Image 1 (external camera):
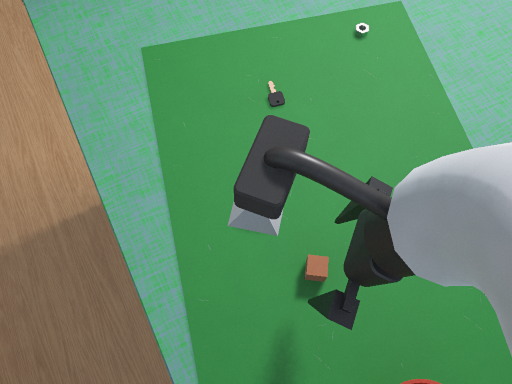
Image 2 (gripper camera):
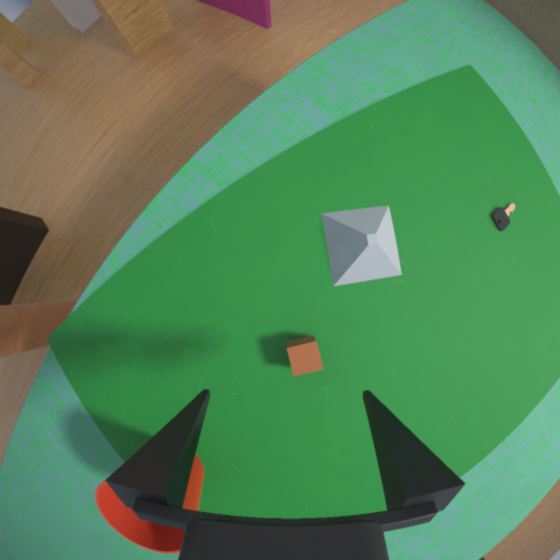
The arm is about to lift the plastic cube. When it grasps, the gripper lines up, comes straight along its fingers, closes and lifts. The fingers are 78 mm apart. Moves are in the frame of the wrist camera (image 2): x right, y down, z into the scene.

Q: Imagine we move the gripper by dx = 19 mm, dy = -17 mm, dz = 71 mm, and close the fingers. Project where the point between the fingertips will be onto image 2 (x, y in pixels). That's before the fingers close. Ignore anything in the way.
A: [310, 335]

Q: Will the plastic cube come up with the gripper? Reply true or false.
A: false
